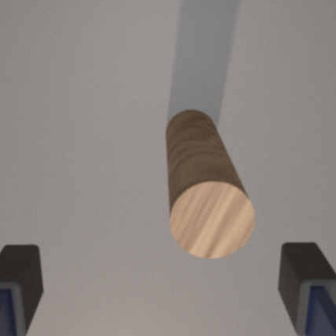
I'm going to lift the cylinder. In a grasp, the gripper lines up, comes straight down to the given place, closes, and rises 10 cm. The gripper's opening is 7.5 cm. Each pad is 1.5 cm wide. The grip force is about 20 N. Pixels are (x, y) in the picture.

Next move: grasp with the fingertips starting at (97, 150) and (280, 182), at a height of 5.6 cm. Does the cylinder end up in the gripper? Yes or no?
Yes
